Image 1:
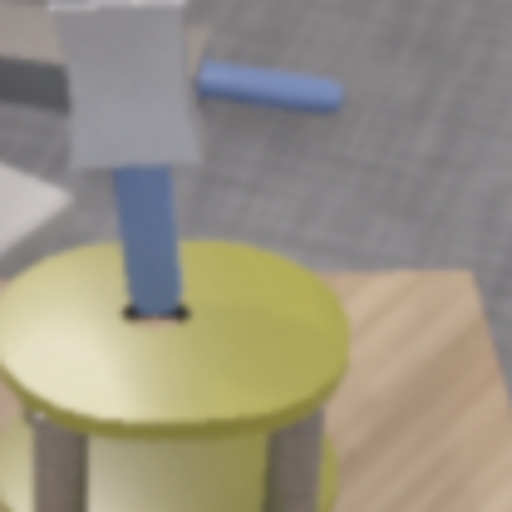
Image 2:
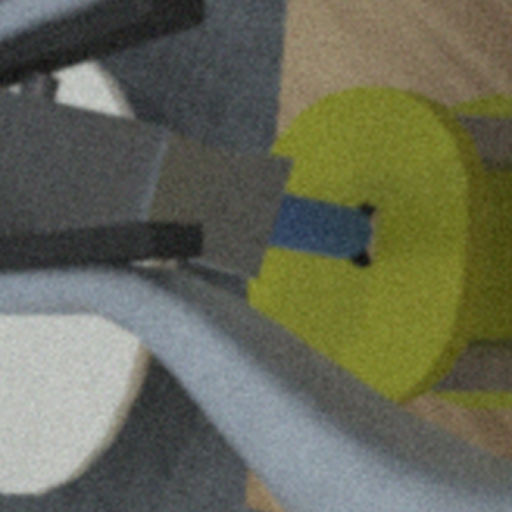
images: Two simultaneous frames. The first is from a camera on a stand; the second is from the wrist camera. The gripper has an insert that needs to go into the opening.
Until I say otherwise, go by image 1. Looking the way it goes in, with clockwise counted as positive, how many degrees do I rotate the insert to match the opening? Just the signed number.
-8
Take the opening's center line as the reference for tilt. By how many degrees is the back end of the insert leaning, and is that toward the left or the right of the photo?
8°, toward the left.
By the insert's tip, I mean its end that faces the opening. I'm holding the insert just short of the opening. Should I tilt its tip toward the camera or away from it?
Away from the camera.
